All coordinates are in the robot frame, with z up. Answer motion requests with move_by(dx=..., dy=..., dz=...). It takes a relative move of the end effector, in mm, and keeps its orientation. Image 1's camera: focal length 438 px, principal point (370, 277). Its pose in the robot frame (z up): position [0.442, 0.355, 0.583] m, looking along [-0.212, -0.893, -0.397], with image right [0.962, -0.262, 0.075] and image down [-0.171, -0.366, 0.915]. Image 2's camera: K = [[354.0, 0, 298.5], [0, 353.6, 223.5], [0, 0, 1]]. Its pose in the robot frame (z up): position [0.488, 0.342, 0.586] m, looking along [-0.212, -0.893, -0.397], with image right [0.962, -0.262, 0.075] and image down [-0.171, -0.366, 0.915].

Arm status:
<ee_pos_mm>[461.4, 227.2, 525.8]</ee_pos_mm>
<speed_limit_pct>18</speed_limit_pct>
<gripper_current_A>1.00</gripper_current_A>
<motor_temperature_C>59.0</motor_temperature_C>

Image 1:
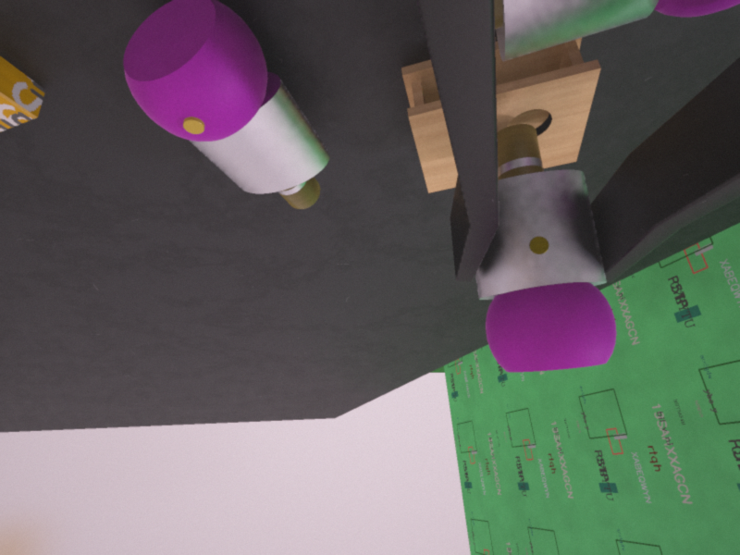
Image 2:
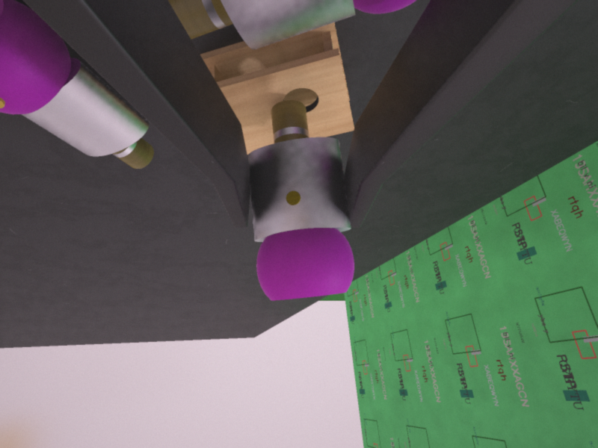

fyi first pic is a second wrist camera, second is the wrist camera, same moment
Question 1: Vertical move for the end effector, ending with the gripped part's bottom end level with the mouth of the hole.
move_by(dx=0.0, dy=0.0, dz=-2.3)
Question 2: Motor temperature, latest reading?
59.0 C
